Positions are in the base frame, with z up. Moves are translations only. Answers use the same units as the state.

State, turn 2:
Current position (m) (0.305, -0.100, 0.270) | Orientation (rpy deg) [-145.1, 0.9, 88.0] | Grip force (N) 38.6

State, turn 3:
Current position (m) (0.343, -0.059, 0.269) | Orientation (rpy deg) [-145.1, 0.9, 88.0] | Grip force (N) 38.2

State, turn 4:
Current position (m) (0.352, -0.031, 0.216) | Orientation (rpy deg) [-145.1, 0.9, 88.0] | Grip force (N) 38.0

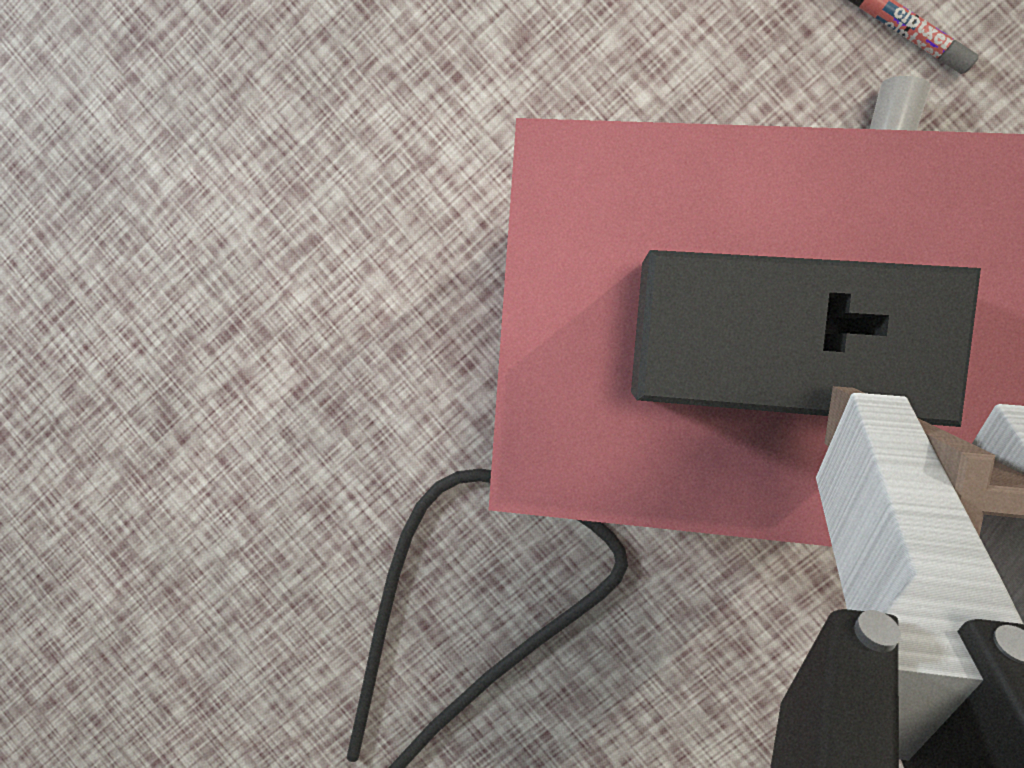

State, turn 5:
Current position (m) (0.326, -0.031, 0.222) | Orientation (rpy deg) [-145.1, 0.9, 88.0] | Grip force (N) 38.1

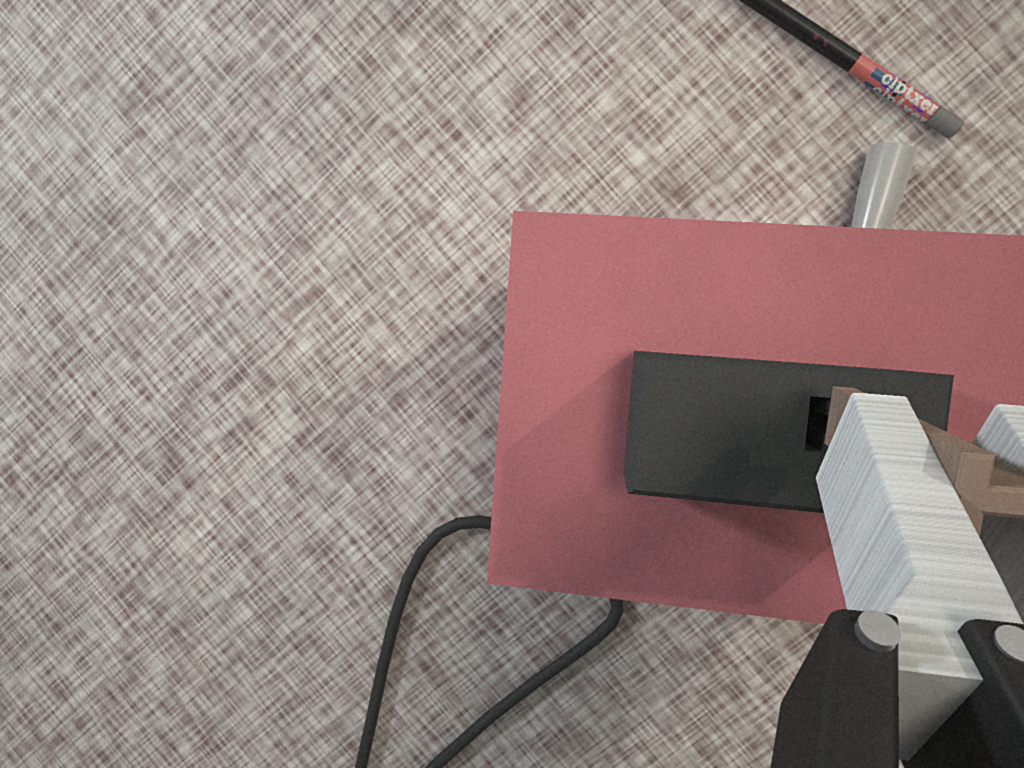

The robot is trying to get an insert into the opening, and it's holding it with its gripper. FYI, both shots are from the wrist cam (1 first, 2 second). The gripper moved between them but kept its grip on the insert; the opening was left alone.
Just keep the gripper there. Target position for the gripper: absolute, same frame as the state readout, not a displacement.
(0.326, -0.031, 0.222)
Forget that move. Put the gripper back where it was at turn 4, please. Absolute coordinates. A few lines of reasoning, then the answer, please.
Now at (0.326, -0.031, 0.222)
Move by (0.026, 0.000, -0.006)
x: 0.326 + 0.026 = 0.352
y: -0.031 + 0.000 = -0.031
z: 0.222 - 0.006 = 0.216
Final answer: (0.352, -0.031, 0.216)
